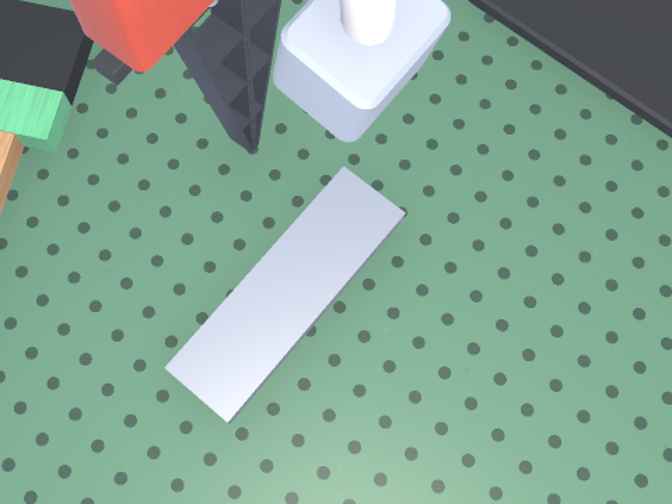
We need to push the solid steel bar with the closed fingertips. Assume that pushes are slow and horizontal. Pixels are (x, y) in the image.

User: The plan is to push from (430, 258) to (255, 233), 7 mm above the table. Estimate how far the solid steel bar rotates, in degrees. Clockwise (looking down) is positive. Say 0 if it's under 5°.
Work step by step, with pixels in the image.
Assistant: In the image, it goes mostly left.
The center of mass is at (288, 291).
The push's line passes above the center of mass.
Pushing left, above the center of mass, turns it counterclockwise.
Answer: -47
